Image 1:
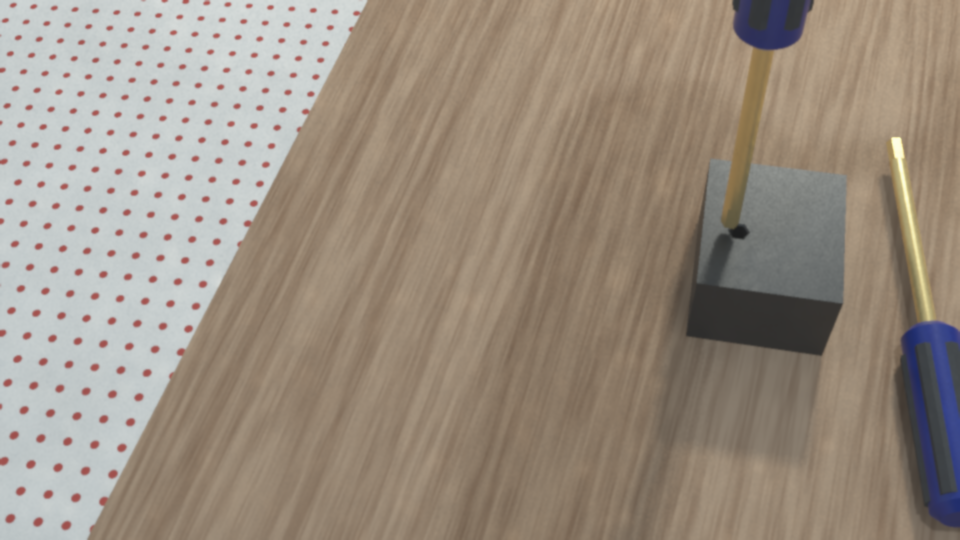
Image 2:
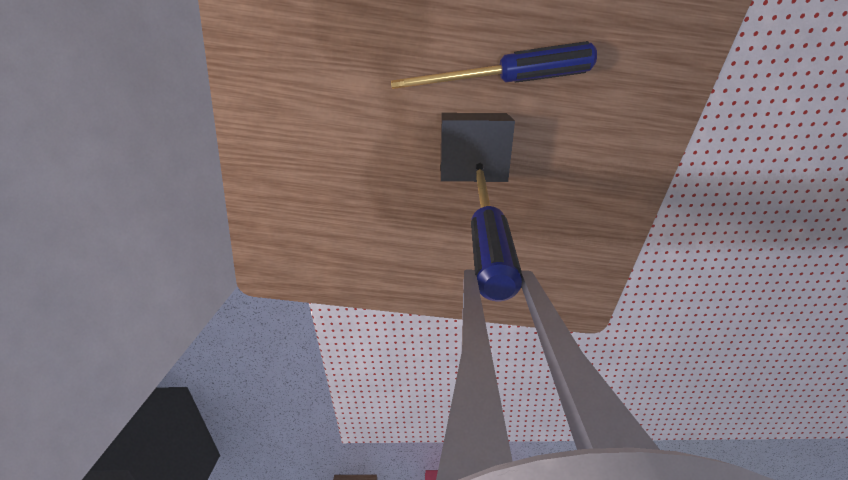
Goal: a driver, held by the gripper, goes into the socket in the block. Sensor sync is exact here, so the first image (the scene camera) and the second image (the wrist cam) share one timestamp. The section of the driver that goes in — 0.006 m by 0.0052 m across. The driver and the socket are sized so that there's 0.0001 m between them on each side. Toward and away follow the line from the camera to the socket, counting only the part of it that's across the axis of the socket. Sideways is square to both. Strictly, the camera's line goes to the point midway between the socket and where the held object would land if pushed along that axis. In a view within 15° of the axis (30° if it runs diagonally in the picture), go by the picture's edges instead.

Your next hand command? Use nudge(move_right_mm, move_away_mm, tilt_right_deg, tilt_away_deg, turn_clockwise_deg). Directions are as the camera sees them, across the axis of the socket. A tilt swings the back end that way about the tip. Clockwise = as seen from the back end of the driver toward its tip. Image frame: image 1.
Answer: nudge(3.5, 0.2, 1, -3, 0)
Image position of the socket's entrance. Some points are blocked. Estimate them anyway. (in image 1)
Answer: (738, 231)
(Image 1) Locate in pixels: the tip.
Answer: (729, 222)
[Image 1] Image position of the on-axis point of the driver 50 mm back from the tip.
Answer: (750, 117)
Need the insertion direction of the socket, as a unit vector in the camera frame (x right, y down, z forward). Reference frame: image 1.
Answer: [0.04, 0.57, 0.82]
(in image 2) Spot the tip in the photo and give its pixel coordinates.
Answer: (479, 172)
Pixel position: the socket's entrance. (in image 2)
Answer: (479, 167)
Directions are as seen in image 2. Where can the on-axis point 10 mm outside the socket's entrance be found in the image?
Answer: (481, 171)
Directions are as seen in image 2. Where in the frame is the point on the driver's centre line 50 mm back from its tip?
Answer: (484, 197)
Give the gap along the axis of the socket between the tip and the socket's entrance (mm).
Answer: 4 mm
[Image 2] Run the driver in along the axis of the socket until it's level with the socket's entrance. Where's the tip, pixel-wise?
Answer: (479, 171)
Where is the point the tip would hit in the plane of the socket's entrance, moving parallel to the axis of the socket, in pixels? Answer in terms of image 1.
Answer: (728, 229)
